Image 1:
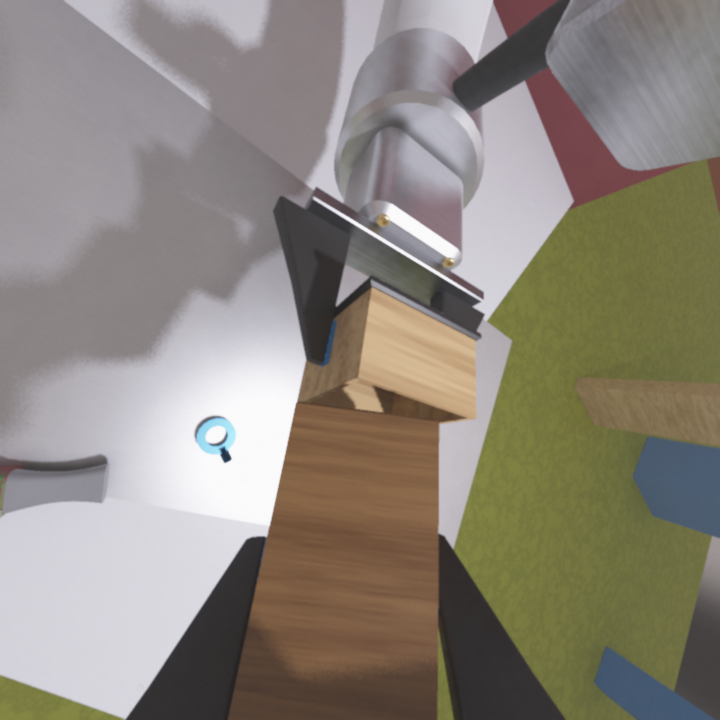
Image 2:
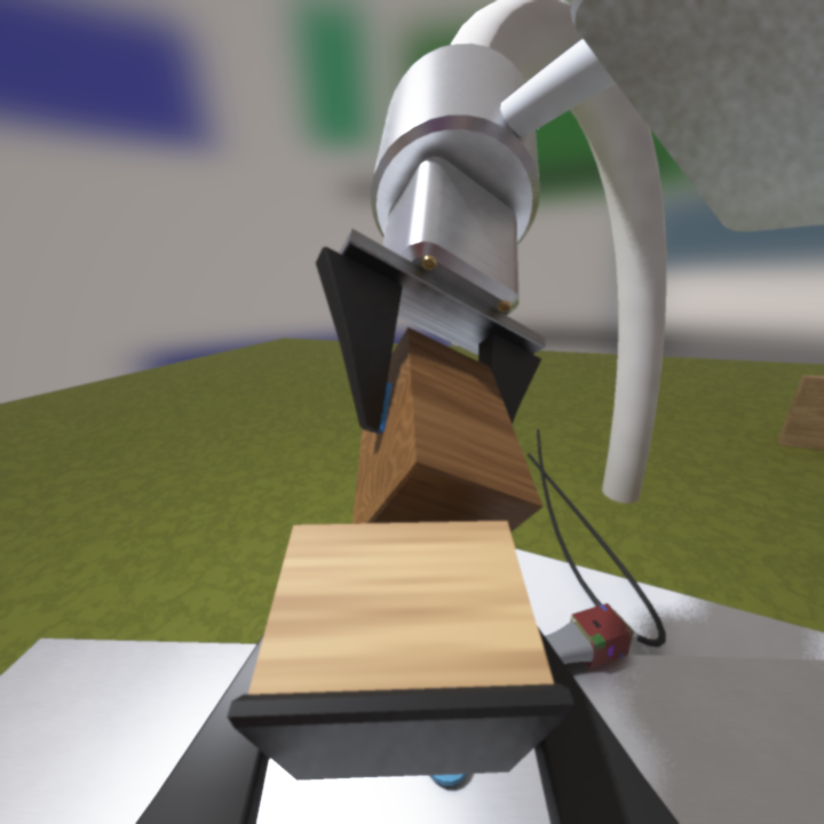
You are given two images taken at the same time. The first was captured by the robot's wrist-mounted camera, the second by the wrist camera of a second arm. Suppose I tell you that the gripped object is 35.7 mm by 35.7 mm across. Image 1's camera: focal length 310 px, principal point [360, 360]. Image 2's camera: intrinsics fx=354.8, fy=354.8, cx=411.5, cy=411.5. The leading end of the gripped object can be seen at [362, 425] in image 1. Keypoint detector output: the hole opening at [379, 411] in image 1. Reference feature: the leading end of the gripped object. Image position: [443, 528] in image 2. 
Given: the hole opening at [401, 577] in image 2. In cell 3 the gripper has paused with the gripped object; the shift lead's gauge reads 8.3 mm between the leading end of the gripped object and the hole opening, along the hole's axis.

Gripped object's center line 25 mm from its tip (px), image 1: [351, 519]
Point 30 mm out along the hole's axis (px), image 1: [367, 506]
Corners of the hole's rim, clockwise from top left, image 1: [301, 405], [360, 380], [468, 418], [390, 430]
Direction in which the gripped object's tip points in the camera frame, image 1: [0.12, -0.90, 0.43]
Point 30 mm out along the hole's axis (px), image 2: [401, 483]
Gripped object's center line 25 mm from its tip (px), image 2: [434, 456]
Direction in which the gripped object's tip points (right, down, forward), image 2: [0.04, 0.64, -0.77]
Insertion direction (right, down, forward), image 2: [0.03, 0.61, -0.79]
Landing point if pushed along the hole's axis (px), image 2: [446, 559]
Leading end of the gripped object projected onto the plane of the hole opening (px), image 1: [366, 399]
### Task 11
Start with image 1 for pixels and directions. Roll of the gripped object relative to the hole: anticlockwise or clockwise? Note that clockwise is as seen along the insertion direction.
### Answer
Anticlockwise
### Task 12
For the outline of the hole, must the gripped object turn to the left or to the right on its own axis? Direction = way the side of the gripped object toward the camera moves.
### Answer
Right
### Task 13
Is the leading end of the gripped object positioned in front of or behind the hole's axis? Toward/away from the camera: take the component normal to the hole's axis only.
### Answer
In front
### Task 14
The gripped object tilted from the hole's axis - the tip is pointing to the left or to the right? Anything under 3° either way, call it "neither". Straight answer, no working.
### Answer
neither
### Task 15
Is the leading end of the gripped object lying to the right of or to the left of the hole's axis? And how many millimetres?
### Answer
5 mm left
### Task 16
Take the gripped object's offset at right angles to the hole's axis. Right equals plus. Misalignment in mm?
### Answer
-5 mm
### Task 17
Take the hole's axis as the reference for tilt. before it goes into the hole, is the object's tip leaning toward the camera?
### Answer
no
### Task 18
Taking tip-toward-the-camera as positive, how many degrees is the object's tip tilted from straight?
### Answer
-2 degrees
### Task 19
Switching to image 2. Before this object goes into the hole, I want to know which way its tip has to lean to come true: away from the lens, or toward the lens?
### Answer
Toward the lens
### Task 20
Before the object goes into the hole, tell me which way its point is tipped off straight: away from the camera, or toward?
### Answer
Away
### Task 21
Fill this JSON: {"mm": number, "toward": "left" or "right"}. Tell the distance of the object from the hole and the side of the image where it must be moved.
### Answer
{"mm": 11, "toward": "left"}
